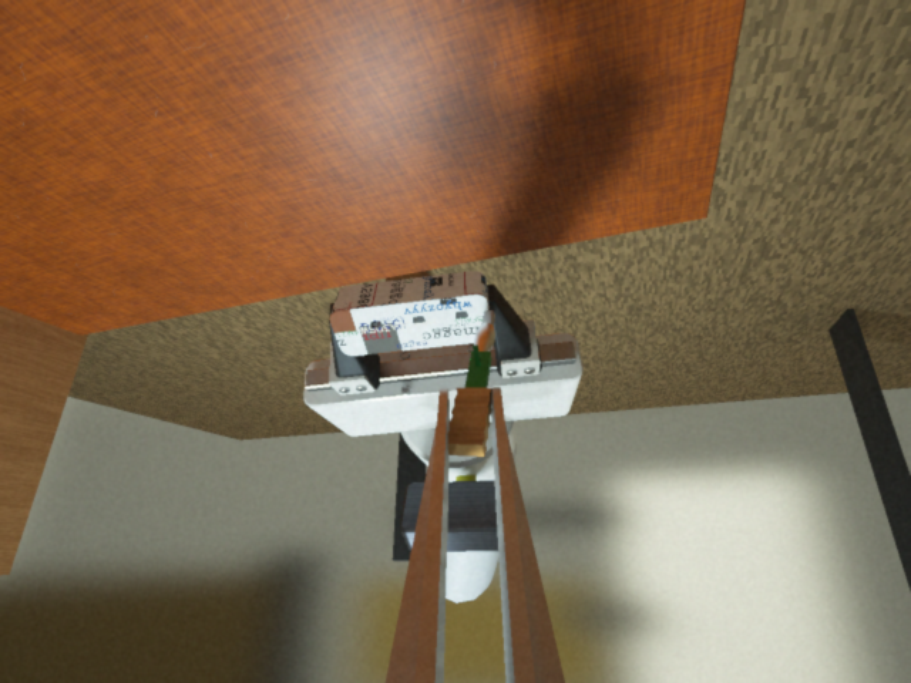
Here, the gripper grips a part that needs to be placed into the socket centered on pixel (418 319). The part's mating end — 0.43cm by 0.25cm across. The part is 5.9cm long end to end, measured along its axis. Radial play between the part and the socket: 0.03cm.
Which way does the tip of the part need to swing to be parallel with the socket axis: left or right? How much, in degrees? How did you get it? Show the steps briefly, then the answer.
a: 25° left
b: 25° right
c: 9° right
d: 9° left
Tip at [488, 313]
50 mm back along its center line: [470, 423]
If it were straight, that would be at [499, 421]
The difference has a component of 29.2 px left
At about 3.66 px/mm, that's 29.2 / 3.66 = 8.0 mm
Its tail end leans asin(8.0 / 50) = 9° that way, so its tip points right
Answer: d
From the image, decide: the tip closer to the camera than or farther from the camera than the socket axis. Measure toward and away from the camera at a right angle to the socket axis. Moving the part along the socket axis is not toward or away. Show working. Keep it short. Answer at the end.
Tip at [488, 313], socket at [418, 319]
Gap along the axis ≈ 0.5 mm
Pushed straight in, it lands at [488, 312]
Its miss has a component of 7.2 px closer to the camera
Scale that way ≈ 2.28 px/mm
Offset = 7.2 / 2.28 = 3.2 mm
Answer: Closer
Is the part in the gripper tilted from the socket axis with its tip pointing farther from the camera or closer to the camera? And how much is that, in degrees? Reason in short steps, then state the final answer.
Tip at [488, 313]
50 mm back along its center line: [470, 423]
If it were straight, that would be at [499, 421]
The difference has a component of 3.6 px farther from the camera
At about 2.45 px/mm, that's 3.6 / 2.45 = 1.5 mm
Its tail end leans asin(1.5 / 50) = 2° that way, so its tip points closer to the camera
Answer: Closer, 2°
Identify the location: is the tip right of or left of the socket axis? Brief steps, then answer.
Tip at [488, 313], socket at [418, 319]
Gap along the axis ≈ 0.5 mm
Pushed straight in, it lands at [488, 312]
Its miss has a component of 70.2 px right
Scale that way ≈ 2.82 px/mm
Offset = 70.2 / 2.82 = 24.9 mm
Answer: Right
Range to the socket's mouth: 17.2 cm
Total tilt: 9°
